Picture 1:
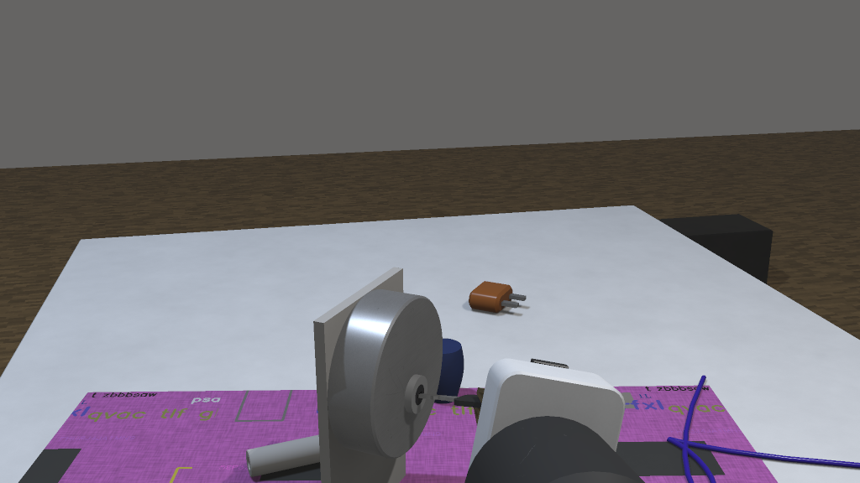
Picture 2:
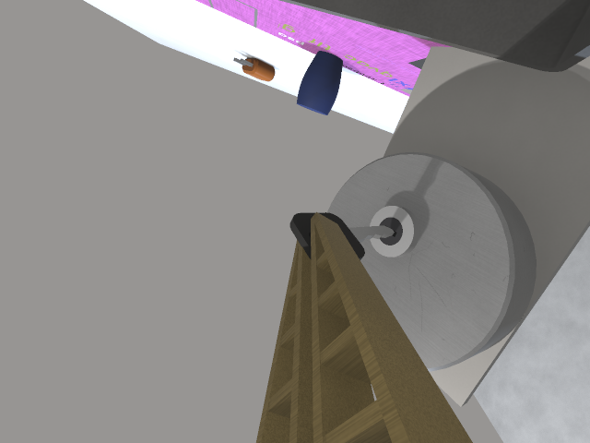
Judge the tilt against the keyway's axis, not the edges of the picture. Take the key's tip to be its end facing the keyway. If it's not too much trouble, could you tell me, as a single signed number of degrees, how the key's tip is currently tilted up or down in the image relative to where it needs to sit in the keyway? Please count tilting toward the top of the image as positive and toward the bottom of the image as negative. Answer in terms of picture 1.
-6°
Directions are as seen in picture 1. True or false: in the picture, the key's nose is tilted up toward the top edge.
False
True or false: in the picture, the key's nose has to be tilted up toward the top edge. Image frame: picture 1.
True
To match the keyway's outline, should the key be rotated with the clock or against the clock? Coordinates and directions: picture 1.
against
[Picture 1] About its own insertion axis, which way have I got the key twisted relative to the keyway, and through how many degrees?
Clockwise, through 17 degrees.
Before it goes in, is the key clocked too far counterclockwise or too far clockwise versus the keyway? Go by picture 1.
clockwise
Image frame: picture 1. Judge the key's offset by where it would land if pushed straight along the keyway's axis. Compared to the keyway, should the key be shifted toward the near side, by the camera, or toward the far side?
Toward the far side, 1 mm.
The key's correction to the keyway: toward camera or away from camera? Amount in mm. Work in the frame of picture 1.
Away from camera, 1 mm.
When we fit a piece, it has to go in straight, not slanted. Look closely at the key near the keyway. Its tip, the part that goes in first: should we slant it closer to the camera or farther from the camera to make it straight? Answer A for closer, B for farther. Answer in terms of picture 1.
A
